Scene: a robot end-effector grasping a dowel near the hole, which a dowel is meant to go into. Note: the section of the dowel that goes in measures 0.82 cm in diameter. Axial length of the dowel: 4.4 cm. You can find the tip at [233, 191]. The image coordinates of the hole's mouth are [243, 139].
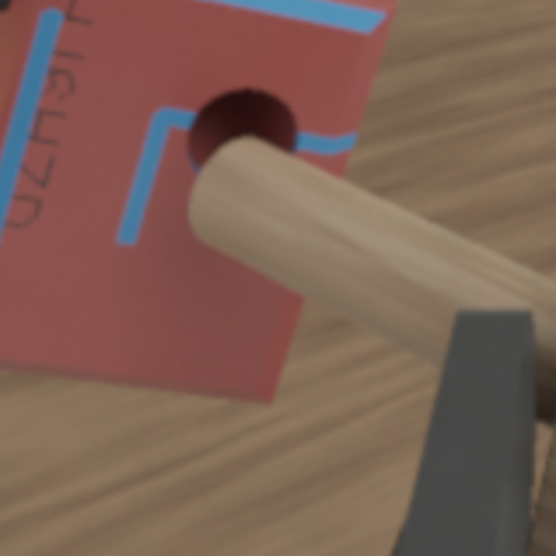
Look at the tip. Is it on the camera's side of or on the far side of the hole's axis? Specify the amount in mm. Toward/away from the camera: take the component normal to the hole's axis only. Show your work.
Tip at [233, 191], hole at [243, 139]
Gap along the axis ≈ 5.8 mm
Pushed straight in, it lands at [226, 159]
Its miss has a component of 14.3 px away from the camera
Scale that way ≈ 12.05 px/mm
Offset = 14.3 / 12.05 = 1.2 mm
Answer: 1.2 mm to the far side

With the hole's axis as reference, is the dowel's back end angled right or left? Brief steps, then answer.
Tip at [233, 191]
20 mm back along its center line: [433, 293]
If it were straight, that would be at [264, 327]
The difference has a component of 175.6 px right
At about 15.76 px/mm, that's 175.6 / 15.76 = 11.1 mm
Its back end leans asin(11.1 / 20) = 34° that way, so its tip points left
Answer: Right

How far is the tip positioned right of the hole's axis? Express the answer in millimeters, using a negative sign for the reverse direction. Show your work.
Tip at [233, 191], hole at [243, 139]
Gap along the axis ≈ 5.8 mm
Pushed straight in, it lands at [226, 159]
Its miss has a component of 21.0 px left
Scale that way ≈ 13.64 px/mm
Offset = 21.0 / 13.64 = 1.5 mm
Answer: -1.5

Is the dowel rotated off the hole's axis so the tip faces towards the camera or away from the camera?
Towards

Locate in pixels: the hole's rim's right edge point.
[297, 125]

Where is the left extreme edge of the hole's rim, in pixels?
[187, 154]

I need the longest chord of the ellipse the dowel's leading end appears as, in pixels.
116

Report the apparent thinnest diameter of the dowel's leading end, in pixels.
74

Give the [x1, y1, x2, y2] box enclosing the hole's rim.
[186, 88, 298, 190]

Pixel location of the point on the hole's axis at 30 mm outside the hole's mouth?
[292, 337]

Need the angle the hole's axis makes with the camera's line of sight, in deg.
24

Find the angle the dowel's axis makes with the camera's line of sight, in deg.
48
